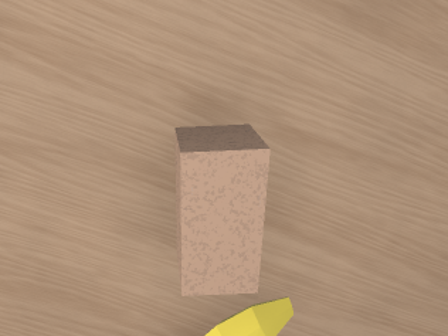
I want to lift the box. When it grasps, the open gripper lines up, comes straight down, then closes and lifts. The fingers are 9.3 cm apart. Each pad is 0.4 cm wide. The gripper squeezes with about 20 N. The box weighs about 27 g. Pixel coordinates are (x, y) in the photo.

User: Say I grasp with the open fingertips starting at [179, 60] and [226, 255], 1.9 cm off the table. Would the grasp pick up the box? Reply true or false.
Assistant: false
